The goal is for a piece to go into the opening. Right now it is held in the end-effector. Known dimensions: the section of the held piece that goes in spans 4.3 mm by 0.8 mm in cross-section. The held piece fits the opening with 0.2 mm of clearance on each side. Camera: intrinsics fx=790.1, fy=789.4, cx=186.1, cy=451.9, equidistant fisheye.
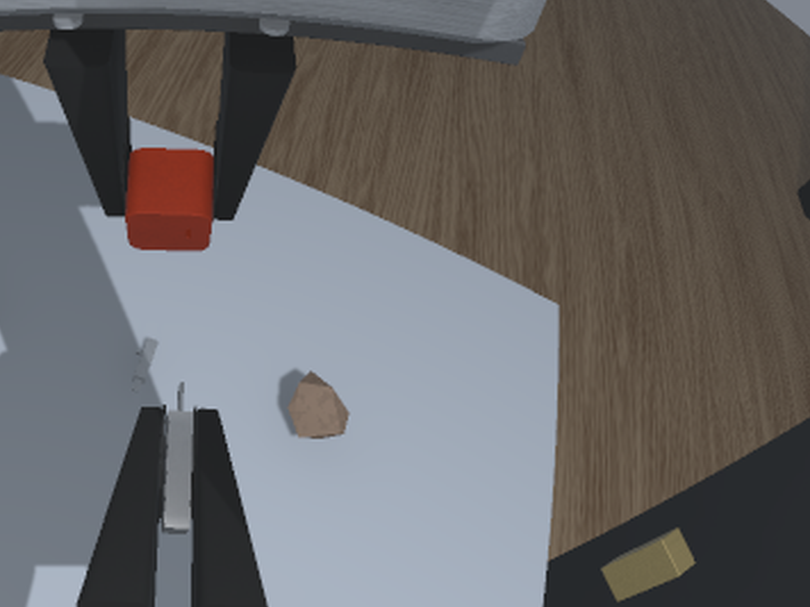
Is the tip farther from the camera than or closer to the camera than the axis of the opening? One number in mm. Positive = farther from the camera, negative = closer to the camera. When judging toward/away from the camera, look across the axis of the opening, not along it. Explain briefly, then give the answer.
Tip at (180, 385), opening at (188, 233)
Gap along the axis ≈ 34.7 mm
Pushed straight in, it lands at (186, 233)
Its miss has a component of 0.3 px farther from the camera
Scale that way ≈ 1.78 px/mm
Offset = 0.3 / 1.78 = 0.2 mm
Answer: 0.2
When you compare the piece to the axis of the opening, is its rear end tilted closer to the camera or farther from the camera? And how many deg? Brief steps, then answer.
If it were straight, the piece would be seen about 77° from end-on
It's seen about 67° from end-on
Its rear end leans 77 - 67 = 10° closer to the camera, so its tip points farther from the camera
Answer: 10 degrees closer
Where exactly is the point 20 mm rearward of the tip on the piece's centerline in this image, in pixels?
(177, 476)
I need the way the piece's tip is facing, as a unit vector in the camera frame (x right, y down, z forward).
[0.03, -0.95, 0.31]
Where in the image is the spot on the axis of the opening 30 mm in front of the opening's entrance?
(183, 363)
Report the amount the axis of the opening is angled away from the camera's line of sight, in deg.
66
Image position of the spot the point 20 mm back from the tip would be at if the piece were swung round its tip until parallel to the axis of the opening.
(177, 479)
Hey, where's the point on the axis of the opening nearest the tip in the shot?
(182, 385)
